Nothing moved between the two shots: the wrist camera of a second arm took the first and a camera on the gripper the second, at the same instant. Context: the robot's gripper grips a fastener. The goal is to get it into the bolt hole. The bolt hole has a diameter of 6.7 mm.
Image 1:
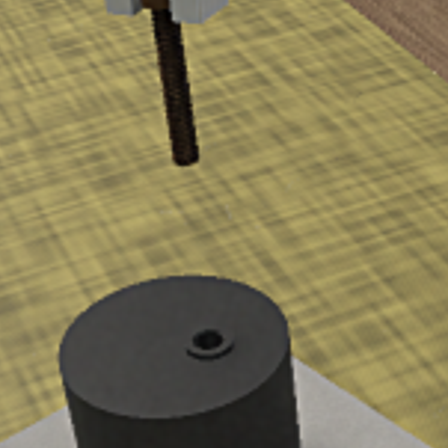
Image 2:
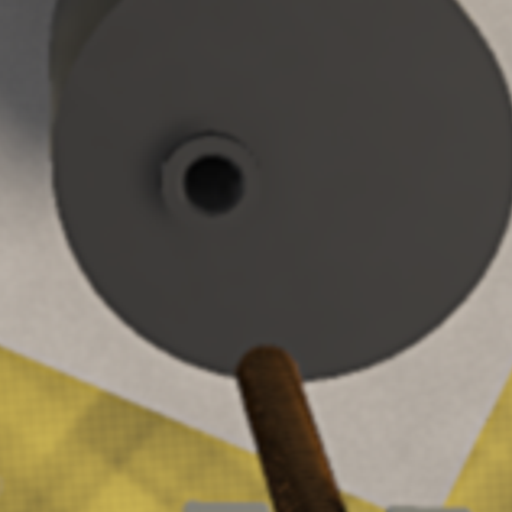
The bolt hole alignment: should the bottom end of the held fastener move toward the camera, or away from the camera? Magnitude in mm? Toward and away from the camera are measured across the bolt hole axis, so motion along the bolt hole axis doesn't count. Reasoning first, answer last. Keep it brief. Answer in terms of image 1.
Image 1: tip at x=186, y=160, bolt hole at x=208, y=339
Image 2: tip at x=265, y=372, bolt hole at x=211, y=184
Let g be the gap along the axis, d the offset away from image 1's camera, and s the offset to the right in image 1
s ≈ 0.3 mm
In image 1 it looks 38.0 mm out along the axis: 0.8 g + 0.6 d = 38.0
In image 2 it looks 18.1 mm out along the axis: 0.33 g + 0.88 d + 0.33 s = 18.1
Solving: g = 44.7 mm, d = 3.7 mm
Answer: 3.7 mm toward
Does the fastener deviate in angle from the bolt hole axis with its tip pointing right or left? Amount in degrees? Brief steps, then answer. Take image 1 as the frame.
Tip at x=186, y=160
30 mm back along its center line: x=167, y=31
If it were straight, that would be at x=171, y=32
The difference has a component of 3.5 px left
At about 4.94 px/mm, that's 3.5 / 4.94 = 0.7 mm
Its back end leans asin(0.7 / 30) = 1° that way, so its tip points right
Answer: 1 degree right
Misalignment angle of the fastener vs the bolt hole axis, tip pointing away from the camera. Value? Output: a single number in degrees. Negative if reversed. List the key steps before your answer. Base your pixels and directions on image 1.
Tip at x=186, y=160
30 mm back along its center line: x=167, y=31
If it were straight, that would be at x=171, y=32
The difference has a component of 1.6 px away from the camera
At about 2.04 px/mm, that's 1.6 / 2.04 = 0.8 mm
Its back end leans asin(0.8 / 30) = 2° that way, so its tip points toward the camera
Answer: -2
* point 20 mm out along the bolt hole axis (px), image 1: x=198, y=266
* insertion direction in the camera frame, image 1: [0.00, 0.82, 0.57]
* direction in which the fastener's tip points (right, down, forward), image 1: [0.03, 0.83, 0.56]
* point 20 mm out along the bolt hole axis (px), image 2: x=226, y=247
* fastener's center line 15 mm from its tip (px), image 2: x=288, y=444
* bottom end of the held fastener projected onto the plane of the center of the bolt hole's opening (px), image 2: x=226, y=210
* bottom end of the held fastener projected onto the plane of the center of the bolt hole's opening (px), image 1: x=208, y=330
